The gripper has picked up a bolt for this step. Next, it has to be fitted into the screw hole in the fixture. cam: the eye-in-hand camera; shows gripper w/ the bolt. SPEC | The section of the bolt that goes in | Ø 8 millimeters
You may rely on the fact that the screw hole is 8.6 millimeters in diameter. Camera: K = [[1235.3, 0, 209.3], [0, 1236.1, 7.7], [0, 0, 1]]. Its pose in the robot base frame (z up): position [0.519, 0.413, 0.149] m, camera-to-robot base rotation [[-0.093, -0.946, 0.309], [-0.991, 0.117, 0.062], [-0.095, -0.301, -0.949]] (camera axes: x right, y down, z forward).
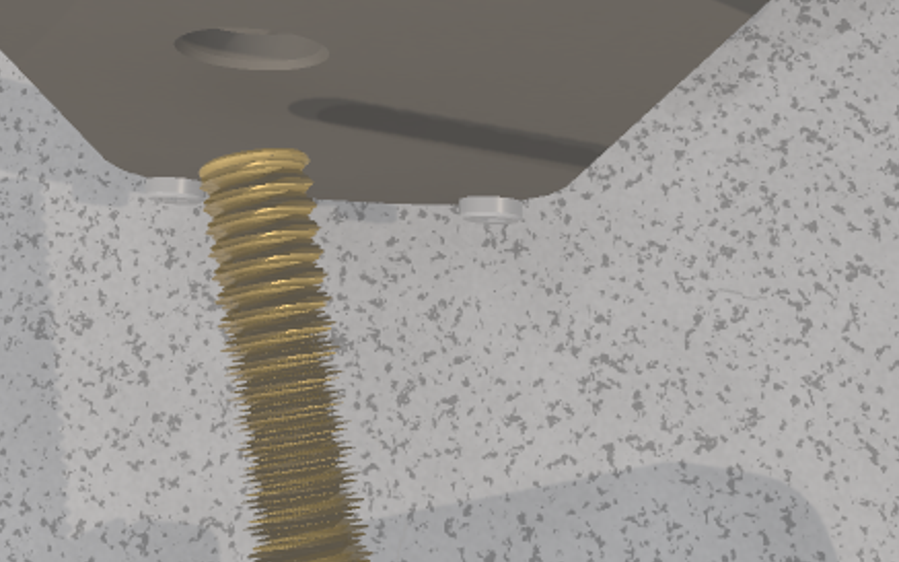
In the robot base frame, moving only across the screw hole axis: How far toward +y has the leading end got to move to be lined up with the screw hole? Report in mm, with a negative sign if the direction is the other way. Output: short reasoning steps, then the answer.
Move to the right ≈ -0.6 mm, along [-0.17, -0.98, -0.08]
Move further from the camera ≈ -12.0 mm, along [0.01, 0.08, -1.00]
y: -0.6 × -0.98 + -12.0 × 0.08 = -0.4 mm
So: -0.4
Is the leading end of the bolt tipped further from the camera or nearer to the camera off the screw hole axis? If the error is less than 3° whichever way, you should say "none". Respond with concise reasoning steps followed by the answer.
If it were straight, the bolt would be seen about 80° from end-on
It's seen about 78° from end-on
Its back end leans 80 - 78 = 2° nearer to the camera, so its leading end points further from the camera
So: none
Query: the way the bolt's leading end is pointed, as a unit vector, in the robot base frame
[1.00, 0.04, -0.02]
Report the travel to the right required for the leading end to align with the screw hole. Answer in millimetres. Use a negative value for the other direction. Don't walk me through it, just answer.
-0.6
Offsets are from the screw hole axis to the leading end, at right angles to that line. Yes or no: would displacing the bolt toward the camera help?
Yes
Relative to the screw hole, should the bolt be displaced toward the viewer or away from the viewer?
Toward the viewer
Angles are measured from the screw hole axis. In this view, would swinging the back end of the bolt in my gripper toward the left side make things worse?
No
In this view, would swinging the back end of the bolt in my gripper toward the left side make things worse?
No
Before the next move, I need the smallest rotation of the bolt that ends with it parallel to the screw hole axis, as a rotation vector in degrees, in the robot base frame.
[0, -1, -12]
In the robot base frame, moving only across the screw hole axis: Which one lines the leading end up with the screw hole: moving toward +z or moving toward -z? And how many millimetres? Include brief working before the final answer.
Move to the right ≈ -0.6 mm, along [-0.17, -0.98, -0.08]
Move further from the camera ≈ -12.0 mm, along [0.01, 0.08, -1.00]
z: -0.6 × -0.08 + -12.0 × -1.0 = 12.0 mm
So: +z, 12.0 mm
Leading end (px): [252, 161]
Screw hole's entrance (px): [251, 50]
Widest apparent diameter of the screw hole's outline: 139 px
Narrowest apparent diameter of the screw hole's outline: 37 px
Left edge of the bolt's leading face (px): [198, 168]
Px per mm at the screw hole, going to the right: 16.2
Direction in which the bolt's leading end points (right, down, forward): [-0.13, -0.93, 0.33]
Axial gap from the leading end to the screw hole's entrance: 4.7 mm
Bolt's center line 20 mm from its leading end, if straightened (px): [232, 465]
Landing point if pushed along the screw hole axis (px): [257, 95]
